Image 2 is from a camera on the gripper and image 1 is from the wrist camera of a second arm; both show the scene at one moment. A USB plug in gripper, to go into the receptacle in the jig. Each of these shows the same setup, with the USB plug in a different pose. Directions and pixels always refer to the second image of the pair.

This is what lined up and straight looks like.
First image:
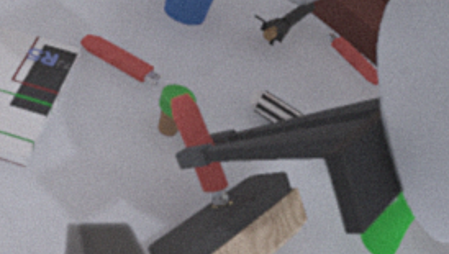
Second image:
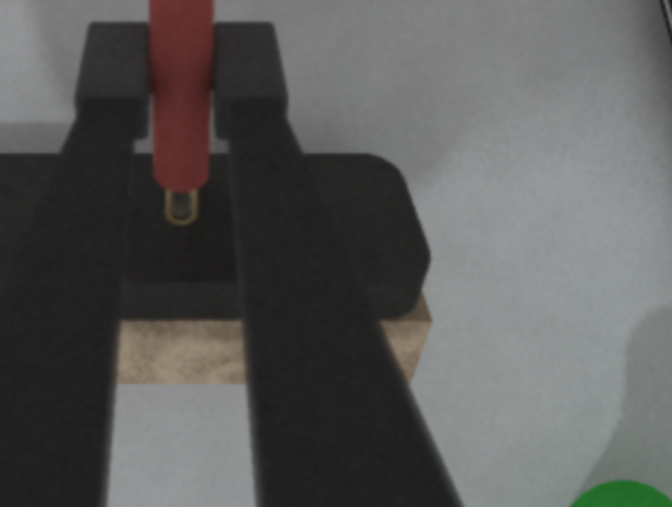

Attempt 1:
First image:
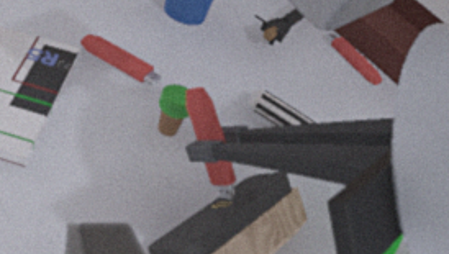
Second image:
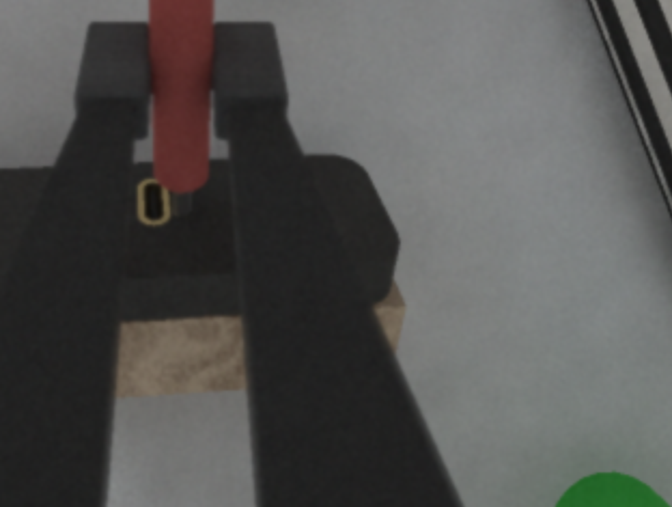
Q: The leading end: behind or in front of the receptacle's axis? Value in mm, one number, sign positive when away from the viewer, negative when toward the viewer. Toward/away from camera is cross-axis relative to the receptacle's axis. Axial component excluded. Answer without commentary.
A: -1
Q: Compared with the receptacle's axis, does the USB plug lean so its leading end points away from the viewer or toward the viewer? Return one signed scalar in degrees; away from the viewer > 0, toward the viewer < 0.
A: 6
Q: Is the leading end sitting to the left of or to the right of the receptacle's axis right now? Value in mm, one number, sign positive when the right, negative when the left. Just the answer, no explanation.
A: 4
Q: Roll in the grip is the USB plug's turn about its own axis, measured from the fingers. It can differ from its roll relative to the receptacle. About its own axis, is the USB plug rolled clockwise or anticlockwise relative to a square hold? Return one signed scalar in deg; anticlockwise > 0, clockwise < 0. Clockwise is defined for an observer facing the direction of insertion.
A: 0

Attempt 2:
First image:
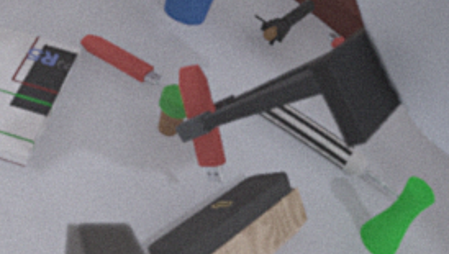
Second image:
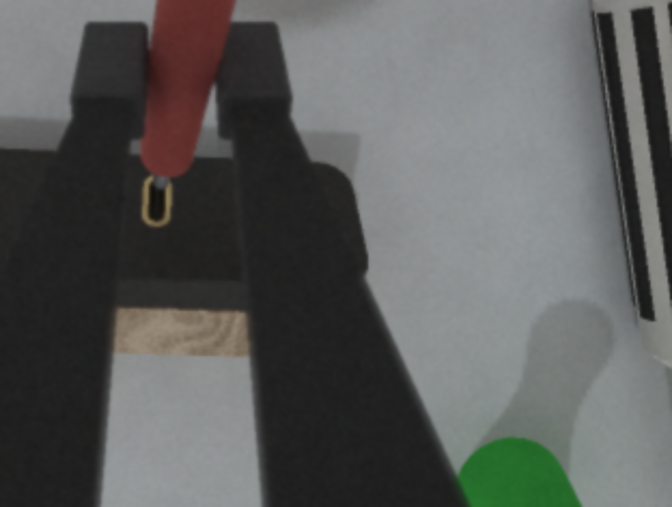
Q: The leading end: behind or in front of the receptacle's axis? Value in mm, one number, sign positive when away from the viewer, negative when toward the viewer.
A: -2
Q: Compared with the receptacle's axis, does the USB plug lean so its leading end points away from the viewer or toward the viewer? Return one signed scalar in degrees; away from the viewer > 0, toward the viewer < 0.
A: 8
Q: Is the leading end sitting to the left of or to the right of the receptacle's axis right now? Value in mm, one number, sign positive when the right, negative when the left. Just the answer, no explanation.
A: 0
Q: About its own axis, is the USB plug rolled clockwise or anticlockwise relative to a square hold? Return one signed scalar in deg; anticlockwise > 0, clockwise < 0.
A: 5
